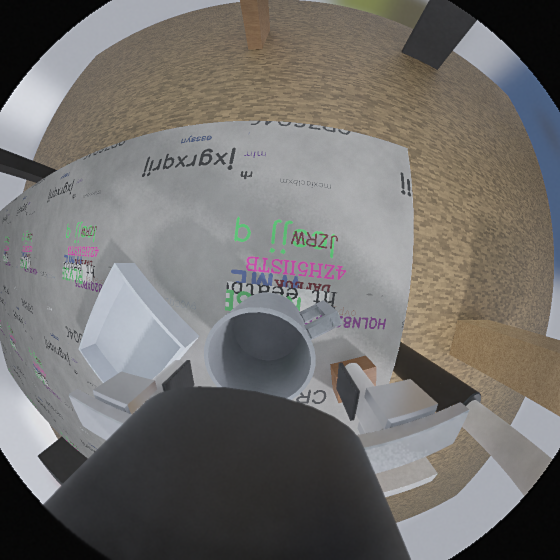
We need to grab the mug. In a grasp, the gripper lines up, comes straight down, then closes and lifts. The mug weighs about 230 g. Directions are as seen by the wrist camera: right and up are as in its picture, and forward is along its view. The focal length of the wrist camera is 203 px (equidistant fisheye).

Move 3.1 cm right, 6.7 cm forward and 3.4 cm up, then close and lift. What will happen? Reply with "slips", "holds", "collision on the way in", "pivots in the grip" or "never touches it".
collision on the way in

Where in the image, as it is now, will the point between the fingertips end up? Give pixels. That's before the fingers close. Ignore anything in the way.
(309, 294)

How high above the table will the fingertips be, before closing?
7.3 cm
